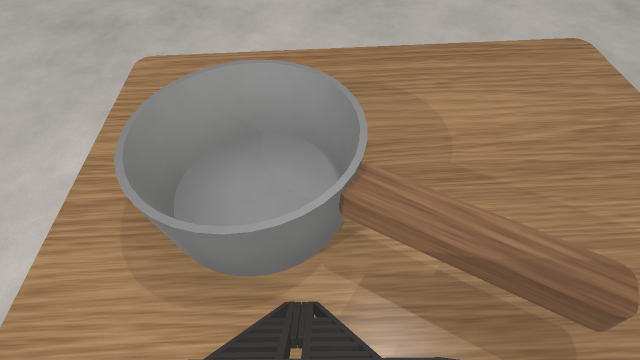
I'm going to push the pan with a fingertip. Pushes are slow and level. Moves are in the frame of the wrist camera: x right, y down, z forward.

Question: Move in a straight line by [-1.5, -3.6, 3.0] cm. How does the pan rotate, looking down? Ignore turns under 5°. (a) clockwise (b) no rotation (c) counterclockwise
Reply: b

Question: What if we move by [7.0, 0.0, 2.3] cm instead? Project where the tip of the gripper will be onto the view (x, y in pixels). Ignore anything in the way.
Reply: [459, 288]

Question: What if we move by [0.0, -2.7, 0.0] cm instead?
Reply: [301, 237]
